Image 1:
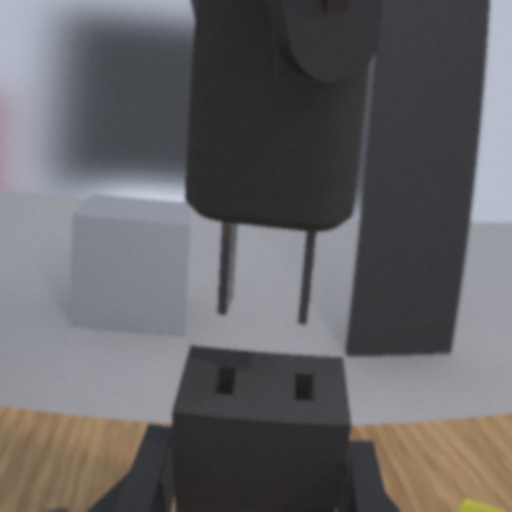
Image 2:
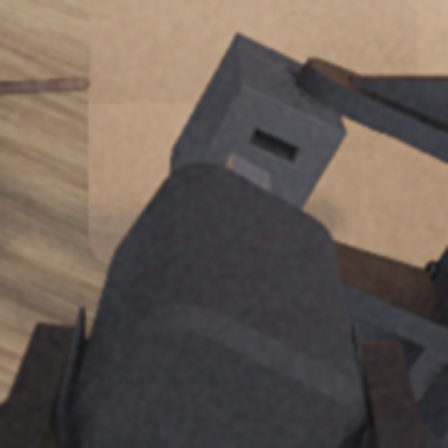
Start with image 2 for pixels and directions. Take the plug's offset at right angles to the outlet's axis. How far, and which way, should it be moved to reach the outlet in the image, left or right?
4.8 mm right
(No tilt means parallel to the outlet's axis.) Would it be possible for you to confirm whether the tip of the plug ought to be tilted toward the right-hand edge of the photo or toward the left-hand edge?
It ought to be tilted toward the left-hand edge.
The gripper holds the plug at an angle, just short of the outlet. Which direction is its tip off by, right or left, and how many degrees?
Right, 2 degrees
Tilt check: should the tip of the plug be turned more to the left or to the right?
left
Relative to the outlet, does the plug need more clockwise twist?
No.
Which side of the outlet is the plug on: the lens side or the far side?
the lens side
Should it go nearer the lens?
No
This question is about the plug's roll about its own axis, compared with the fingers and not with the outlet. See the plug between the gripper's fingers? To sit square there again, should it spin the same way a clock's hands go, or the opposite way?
It should spin the opposite way to a clock's hands, by 29°.
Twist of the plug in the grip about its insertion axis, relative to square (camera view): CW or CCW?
CW
